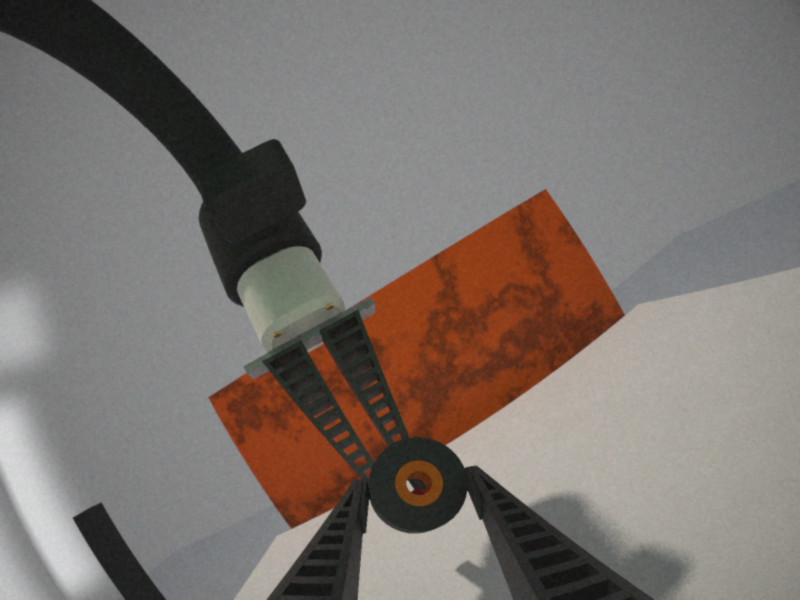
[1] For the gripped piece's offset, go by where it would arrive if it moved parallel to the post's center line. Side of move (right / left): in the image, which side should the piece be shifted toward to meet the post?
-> Right
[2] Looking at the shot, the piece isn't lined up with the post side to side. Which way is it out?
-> Left
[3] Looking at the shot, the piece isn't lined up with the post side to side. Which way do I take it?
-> Right
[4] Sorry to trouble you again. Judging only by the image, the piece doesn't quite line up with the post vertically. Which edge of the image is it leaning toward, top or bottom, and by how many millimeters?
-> Top, 3.3 mm
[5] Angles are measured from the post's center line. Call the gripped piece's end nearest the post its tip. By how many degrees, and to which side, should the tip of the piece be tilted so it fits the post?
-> 6° to the right
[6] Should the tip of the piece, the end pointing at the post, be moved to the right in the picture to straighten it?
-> Yes
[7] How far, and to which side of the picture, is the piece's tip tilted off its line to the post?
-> 6° to the left
